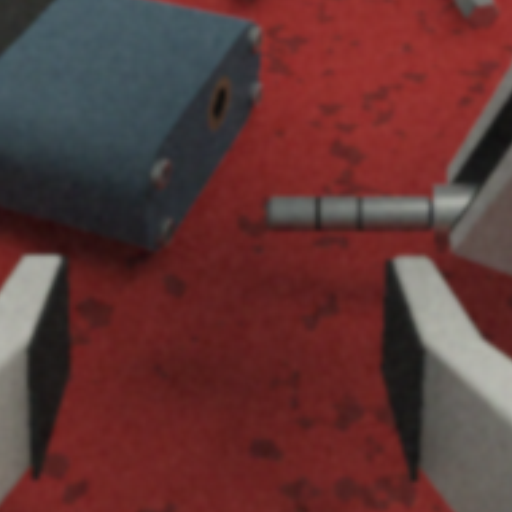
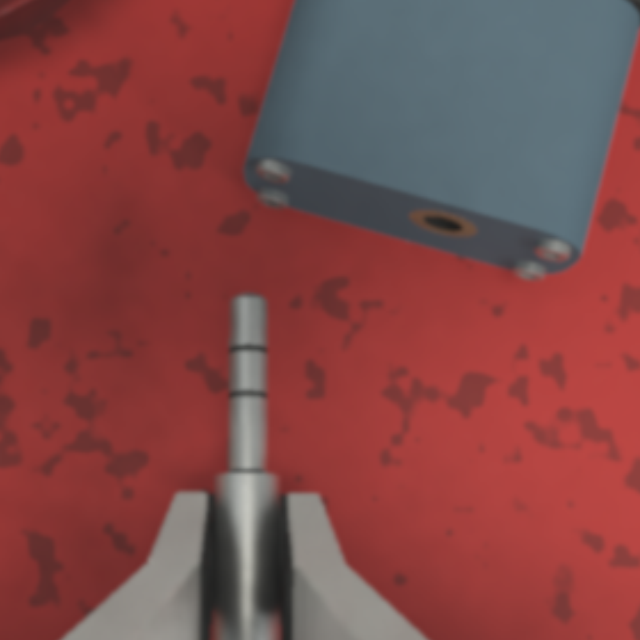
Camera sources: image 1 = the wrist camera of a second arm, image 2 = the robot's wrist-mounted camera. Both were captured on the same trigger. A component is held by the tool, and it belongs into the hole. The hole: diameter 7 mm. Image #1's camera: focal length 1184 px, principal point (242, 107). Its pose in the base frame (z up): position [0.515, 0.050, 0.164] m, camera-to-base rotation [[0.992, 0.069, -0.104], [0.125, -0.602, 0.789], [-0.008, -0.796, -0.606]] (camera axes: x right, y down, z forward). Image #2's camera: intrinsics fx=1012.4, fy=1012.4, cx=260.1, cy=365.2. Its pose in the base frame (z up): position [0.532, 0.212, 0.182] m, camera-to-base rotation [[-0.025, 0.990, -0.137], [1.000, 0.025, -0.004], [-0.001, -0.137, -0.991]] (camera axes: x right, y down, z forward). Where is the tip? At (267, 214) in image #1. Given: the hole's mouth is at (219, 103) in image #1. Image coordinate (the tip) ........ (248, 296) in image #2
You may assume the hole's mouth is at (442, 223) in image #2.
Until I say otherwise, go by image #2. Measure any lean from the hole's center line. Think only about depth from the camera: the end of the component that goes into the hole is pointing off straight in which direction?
Away from the camera

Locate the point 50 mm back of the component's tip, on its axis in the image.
(246, 605)

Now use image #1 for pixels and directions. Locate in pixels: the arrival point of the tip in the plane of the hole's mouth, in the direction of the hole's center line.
(162, 186)

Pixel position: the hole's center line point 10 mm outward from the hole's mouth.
(265, 114)

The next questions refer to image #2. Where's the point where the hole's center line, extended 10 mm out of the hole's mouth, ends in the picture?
(427, 279)

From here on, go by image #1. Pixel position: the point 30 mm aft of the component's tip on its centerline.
(433, 214)

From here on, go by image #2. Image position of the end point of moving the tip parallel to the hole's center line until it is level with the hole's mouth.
(284, 178)

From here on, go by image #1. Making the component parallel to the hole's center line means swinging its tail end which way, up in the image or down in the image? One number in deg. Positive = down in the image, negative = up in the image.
15

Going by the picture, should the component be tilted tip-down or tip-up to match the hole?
tip-up
